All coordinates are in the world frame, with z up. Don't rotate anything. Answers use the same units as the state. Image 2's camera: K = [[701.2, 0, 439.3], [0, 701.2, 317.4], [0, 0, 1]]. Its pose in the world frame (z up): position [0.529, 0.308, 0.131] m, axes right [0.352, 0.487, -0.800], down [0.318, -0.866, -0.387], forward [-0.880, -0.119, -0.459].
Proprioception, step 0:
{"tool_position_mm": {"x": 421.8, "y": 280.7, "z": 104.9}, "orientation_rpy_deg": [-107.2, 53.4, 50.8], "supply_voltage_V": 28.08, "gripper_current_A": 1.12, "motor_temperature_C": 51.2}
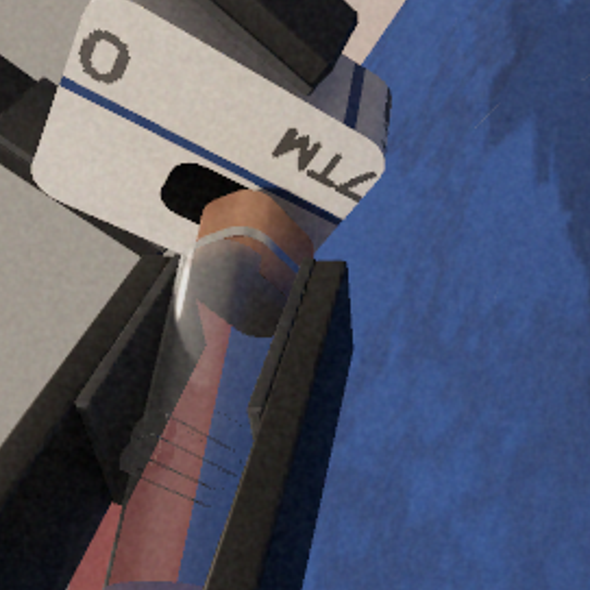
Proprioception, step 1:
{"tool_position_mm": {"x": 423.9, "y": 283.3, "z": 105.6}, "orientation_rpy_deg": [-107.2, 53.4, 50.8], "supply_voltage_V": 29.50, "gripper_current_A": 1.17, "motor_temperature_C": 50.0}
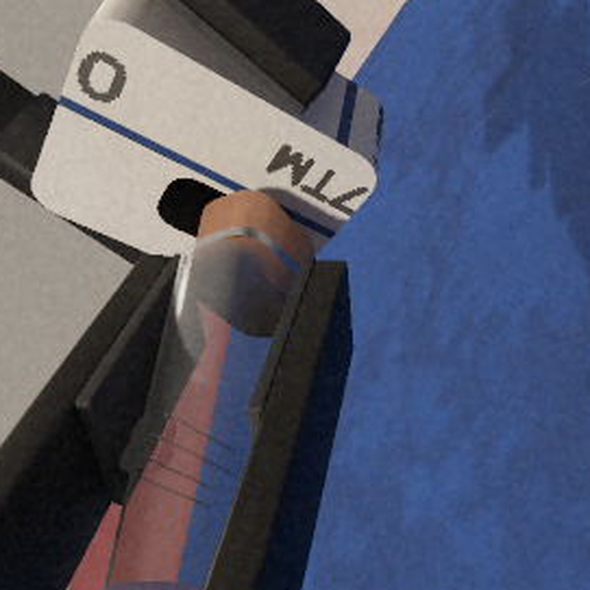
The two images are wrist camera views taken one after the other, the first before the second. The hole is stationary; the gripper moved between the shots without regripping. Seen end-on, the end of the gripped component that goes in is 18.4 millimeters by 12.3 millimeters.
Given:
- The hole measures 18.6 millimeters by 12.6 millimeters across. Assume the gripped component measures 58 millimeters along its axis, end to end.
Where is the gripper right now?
{"x": 423.9, "y": 283.3, "z": 105.6}

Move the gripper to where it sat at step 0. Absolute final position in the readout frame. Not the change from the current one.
{"x": 421.8, "y": 280.7, "z": 104.9}
